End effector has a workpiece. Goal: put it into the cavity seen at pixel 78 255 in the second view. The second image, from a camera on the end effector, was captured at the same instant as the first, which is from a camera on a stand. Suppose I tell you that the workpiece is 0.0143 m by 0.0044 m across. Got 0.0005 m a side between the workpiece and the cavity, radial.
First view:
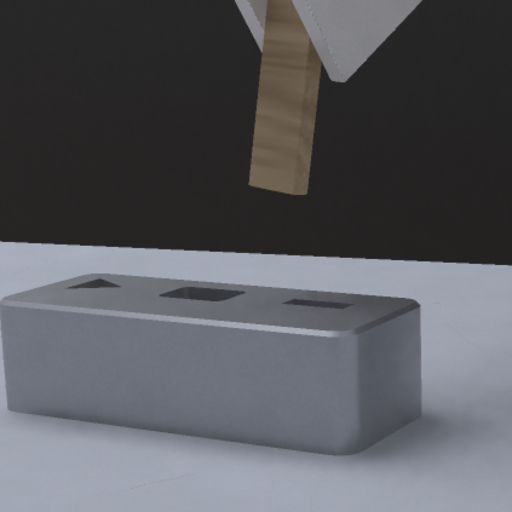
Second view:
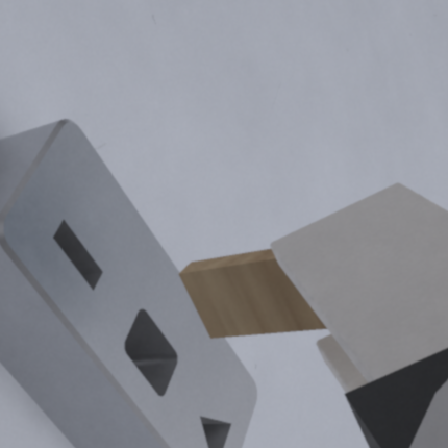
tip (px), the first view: (277, 190)
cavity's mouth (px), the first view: (317, 303)
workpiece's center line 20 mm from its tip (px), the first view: (287, 99)
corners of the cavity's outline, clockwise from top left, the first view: (281, 303), (293, 298), (354, 304), (342, 309)
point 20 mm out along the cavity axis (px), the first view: (315, 213)
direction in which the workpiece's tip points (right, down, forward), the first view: [-0.12, 0.98, 0.18]
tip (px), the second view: (199, 300)
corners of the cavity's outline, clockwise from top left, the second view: (63, 218), (103, 271), (93, 290), (52, 237)
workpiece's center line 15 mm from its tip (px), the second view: (264, 292)
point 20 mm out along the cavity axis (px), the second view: (159, 240)
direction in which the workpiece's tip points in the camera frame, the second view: [-0.65, 0.14, 0.75]
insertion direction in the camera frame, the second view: [-0.75, 0.15, 0.64]
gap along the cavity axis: 24 mm
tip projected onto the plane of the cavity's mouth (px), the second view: (101, 312)
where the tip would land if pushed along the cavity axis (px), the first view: (281, 295)

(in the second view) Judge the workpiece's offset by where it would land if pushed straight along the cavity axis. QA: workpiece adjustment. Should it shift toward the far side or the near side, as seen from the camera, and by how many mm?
Near side, 4 mm

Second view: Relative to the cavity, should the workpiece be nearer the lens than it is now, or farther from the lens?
Nearer

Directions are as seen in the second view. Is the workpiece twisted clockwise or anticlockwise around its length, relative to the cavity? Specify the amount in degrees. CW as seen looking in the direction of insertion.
16.0° clockwise

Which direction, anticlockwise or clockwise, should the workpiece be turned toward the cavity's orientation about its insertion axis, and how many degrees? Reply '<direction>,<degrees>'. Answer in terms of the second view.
anticlockwise,16.0

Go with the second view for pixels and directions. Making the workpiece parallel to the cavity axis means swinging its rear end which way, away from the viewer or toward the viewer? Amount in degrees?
8.5° away

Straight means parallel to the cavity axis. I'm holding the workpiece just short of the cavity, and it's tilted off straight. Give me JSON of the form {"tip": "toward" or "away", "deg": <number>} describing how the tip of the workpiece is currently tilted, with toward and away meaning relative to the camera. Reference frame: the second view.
{"tip": "away", "deg": 8.5}

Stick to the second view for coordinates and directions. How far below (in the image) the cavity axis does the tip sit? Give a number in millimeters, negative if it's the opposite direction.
+12

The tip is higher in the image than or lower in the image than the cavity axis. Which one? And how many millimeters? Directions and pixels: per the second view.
12 mm lower
